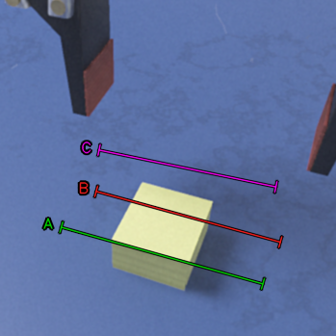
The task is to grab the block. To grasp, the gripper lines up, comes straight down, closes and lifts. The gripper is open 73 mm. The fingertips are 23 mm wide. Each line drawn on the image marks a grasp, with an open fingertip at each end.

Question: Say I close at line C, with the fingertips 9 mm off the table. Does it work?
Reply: No.
